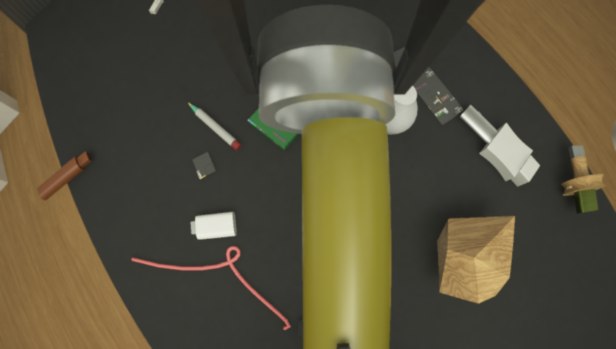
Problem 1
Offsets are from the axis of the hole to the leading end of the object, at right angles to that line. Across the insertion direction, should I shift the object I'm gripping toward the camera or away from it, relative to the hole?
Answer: I should shift it toward the camera.
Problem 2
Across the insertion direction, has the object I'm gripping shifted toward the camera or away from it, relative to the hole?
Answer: It has shifted away from the camera.
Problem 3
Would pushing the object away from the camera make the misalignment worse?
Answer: Yes
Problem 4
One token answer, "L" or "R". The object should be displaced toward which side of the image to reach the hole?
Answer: L
